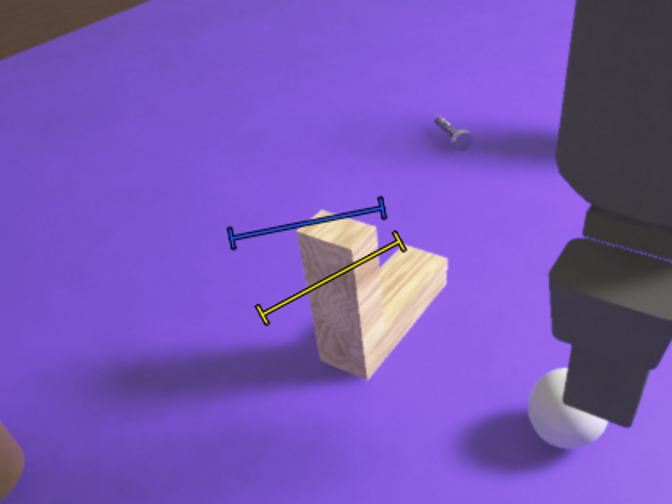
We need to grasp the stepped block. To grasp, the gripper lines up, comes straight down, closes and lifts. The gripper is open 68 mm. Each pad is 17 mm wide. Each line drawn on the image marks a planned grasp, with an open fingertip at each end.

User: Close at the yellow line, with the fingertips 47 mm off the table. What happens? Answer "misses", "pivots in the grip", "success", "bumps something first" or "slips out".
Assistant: success
